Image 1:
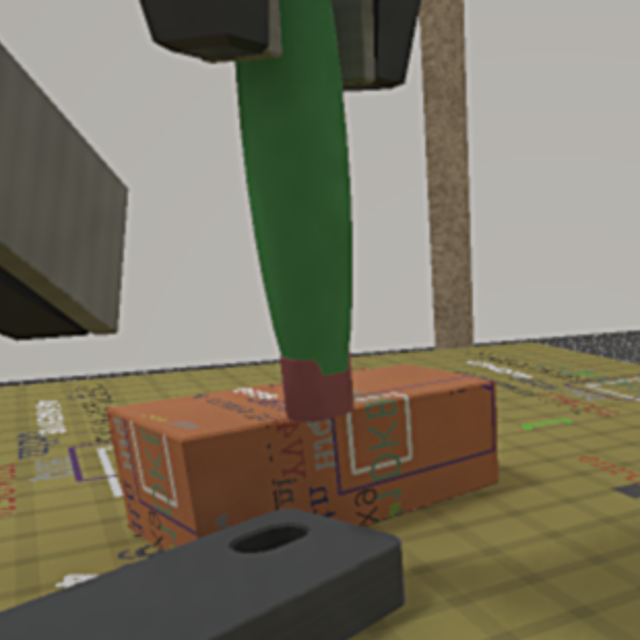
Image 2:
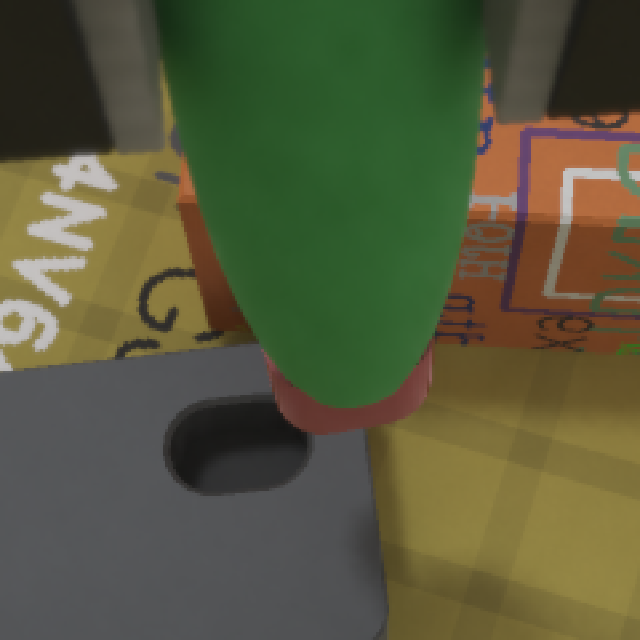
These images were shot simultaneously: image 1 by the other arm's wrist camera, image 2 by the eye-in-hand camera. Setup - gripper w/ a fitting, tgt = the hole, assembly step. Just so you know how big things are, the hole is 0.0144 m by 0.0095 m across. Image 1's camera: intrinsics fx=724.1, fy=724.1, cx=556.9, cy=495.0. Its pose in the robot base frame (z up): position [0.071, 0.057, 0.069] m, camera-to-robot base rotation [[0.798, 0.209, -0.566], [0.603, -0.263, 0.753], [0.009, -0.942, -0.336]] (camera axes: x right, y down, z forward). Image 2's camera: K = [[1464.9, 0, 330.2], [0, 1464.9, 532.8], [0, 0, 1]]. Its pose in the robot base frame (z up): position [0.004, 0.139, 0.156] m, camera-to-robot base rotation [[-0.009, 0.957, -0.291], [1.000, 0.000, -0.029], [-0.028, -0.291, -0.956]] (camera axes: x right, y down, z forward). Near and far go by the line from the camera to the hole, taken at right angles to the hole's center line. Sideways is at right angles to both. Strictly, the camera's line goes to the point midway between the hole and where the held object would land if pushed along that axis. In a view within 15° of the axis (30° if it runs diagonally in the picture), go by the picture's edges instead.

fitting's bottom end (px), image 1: (321, 412)
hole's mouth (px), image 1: (270, 537)
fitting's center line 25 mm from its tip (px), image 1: (308, 276)
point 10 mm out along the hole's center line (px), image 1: (263, 487)
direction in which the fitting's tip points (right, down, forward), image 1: [-0.03, 0.93, 0.37]
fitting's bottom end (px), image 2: (352, 382)
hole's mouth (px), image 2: (238, 444)
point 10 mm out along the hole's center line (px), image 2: (228, 407)
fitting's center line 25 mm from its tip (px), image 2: (342, 259)
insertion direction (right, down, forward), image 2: [0.03, 0.29, 0.96]
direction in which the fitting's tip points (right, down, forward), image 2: [0.04, 0.25, 0.97]
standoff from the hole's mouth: 22.3 mm
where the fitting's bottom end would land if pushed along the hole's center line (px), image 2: (355, 467)
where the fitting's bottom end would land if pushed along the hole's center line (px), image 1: (332, 521)
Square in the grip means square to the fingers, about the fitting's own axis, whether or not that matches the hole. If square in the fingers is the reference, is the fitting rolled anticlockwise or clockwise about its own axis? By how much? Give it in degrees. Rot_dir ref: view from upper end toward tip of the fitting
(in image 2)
5° anticlockwise
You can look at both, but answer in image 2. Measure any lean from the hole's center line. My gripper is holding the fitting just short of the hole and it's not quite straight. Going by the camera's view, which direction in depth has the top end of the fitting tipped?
Toward the camera
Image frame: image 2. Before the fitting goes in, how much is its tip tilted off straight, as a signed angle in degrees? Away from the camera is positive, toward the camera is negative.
+2°
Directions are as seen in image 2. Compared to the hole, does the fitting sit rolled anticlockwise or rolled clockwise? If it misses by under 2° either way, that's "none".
anticlockwise
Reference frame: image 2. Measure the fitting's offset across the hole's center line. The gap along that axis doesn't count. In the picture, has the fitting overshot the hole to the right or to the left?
It has overshot to the right.
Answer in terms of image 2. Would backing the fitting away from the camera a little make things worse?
No
